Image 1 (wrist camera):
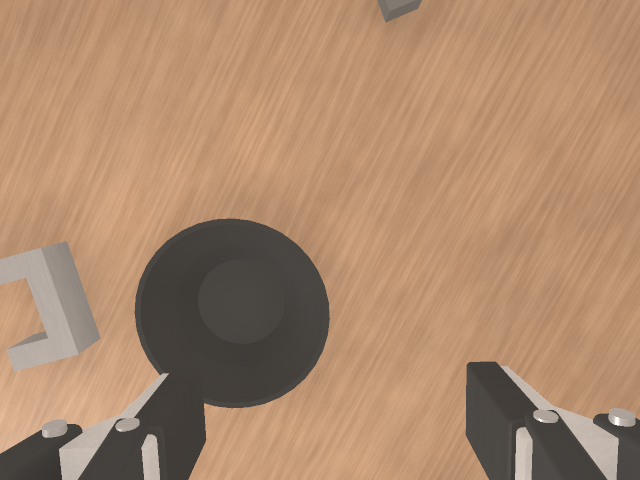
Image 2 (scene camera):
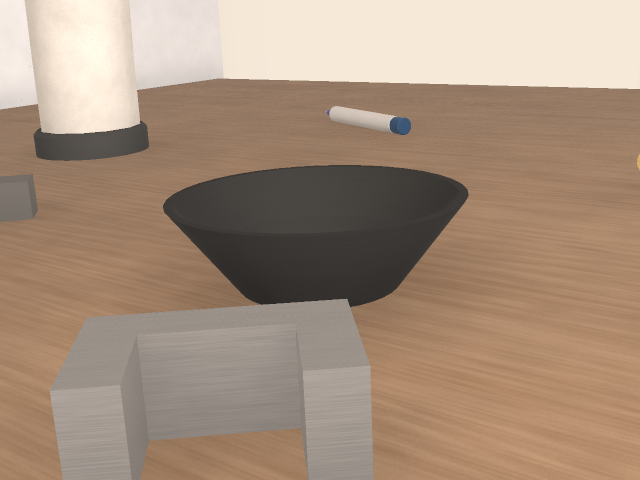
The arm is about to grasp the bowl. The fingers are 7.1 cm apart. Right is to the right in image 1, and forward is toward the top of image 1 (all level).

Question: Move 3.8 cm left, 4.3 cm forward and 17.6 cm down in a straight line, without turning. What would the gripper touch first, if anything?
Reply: The bowl
